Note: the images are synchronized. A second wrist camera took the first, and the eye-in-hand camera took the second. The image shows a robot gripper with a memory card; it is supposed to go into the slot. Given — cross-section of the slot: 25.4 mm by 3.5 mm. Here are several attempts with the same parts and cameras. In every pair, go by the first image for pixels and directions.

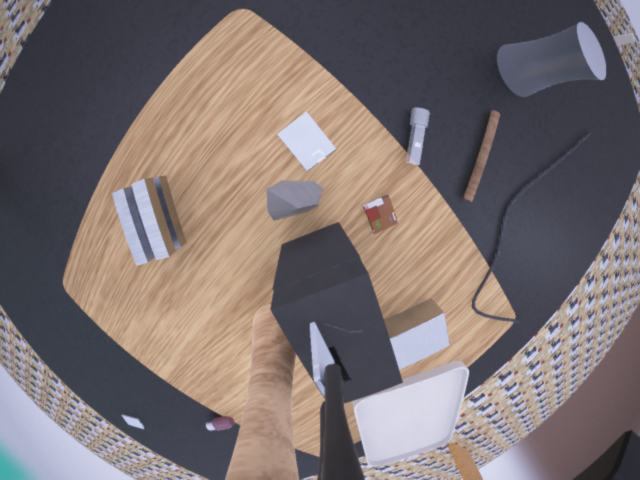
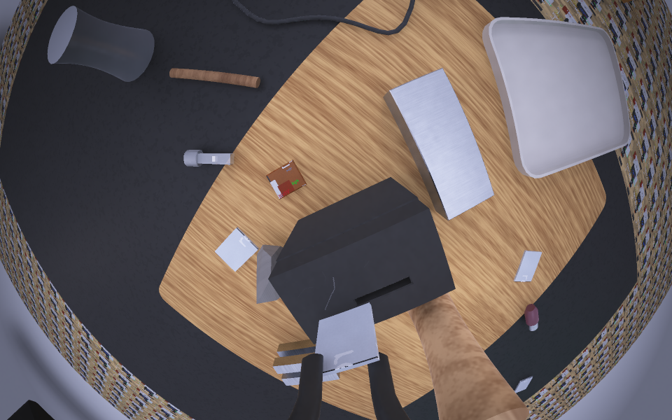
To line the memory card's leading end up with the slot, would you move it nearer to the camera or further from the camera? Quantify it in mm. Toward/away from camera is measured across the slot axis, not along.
18.1 mm further

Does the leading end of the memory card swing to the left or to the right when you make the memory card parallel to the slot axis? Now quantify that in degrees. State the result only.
0°

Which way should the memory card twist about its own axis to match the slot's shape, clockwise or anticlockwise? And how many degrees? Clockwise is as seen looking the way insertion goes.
0°

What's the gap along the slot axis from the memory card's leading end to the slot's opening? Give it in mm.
2.2 mm

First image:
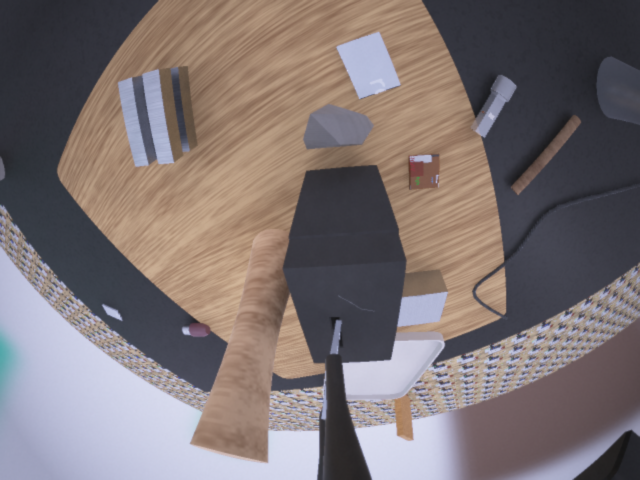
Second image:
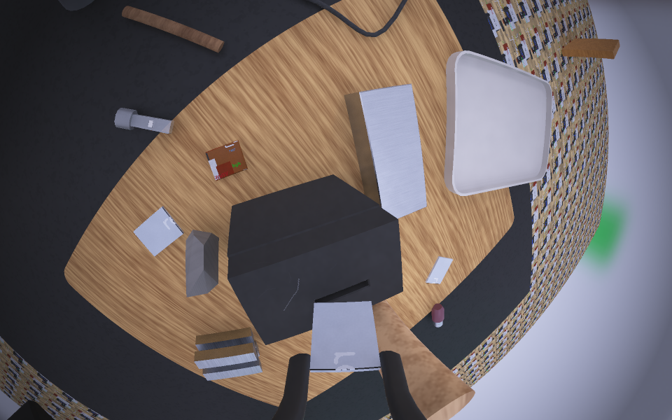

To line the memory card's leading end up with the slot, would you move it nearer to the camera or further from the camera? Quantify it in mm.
2.2 mm further

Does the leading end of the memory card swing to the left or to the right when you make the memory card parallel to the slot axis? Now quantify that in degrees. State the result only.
5° left

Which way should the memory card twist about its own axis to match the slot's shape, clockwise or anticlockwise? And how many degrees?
9° anticlockwise

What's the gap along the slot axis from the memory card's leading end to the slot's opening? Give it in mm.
5.7 mm
